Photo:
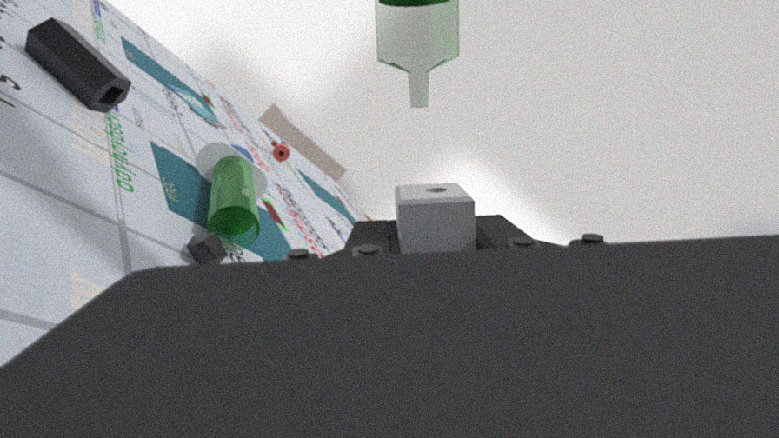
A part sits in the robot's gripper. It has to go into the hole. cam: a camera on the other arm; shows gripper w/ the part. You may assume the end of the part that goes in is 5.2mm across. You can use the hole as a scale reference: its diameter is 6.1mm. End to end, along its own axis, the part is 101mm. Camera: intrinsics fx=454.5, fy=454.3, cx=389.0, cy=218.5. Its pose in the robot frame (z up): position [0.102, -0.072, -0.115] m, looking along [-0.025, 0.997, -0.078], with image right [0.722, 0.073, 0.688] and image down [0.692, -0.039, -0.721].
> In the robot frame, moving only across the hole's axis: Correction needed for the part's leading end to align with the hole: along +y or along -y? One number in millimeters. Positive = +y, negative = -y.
1
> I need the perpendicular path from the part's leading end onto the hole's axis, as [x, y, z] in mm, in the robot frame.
[2.5, 1.3, 2.9]
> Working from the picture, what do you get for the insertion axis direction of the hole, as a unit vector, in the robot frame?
[0.69, 0.22, -0.69]
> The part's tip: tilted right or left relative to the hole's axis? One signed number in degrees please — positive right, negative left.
0
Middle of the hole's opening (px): (436, 190)
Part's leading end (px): (419, 107)
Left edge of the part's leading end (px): (411, 107)
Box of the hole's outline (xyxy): [424, 187, 447, 192]
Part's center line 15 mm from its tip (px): (417, 43)
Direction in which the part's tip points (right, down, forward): [0.05, 0.97, 0.26]
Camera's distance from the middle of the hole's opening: 12.0 cm
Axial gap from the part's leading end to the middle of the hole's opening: 21 mm
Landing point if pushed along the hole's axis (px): (421, 191)
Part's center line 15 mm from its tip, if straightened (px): (417, 43)
